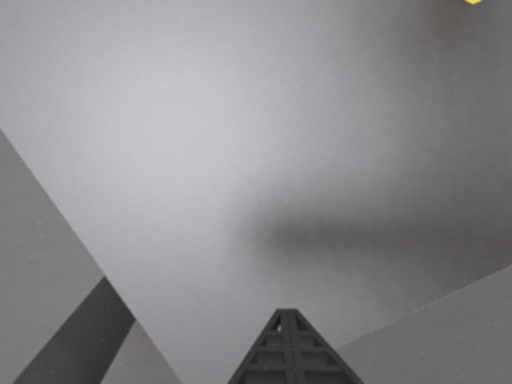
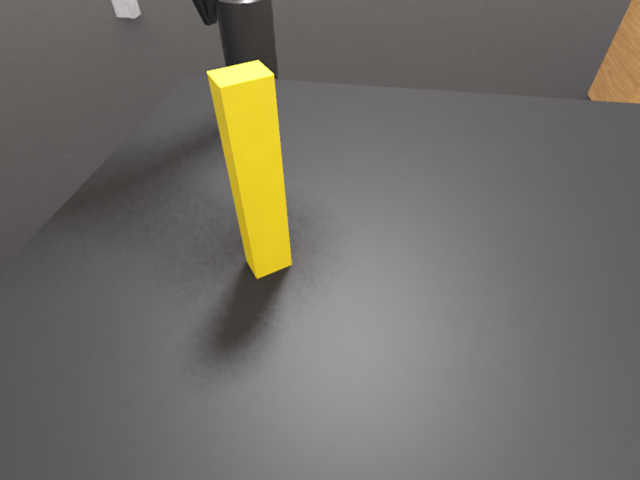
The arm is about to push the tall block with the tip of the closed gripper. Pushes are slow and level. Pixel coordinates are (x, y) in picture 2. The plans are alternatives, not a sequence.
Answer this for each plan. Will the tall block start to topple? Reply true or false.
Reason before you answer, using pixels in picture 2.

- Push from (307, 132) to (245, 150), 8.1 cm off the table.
Center of mass: (257, 186)
The push is 8.1 cm up, and the edge of the base is 1.4 cm past the center of mass.
Tipping takes table friction over about 0.2, and most tables have more.
Answer: true

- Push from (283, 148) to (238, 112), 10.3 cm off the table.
Center of mass: (257, 186)
The push is 10.3 cm up, and the edge of the base is 0.9 cm past the center of mass.
Tipping takes table friction over about 0.1, and most tables have more.
Answer: true
